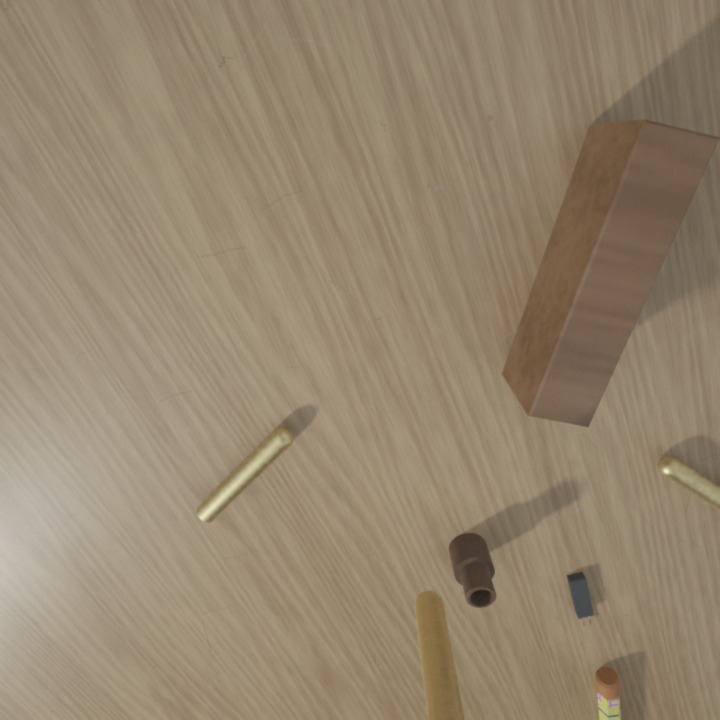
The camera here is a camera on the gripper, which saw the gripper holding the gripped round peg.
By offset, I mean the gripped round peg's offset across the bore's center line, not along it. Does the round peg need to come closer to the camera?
No.

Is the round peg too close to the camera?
Yes.

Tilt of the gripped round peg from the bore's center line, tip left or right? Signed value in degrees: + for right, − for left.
0
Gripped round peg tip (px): [427, 594]
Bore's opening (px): [481, 597]
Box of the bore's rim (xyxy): [469, 589, 493, 606]
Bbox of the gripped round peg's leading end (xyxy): [420, 589, 433, 599]
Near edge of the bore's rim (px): [479, 589]
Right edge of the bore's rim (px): [492, 596]
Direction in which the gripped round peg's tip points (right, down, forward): [0.00, -0.40, 0.92]
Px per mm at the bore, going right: 3.1
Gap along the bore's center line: 0.0269 m
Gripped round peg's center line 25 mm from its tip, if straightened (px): [443, 697]
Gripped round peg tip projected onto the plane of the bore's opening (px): [416, 520]
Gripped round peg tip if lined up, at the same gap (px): [503, 679]
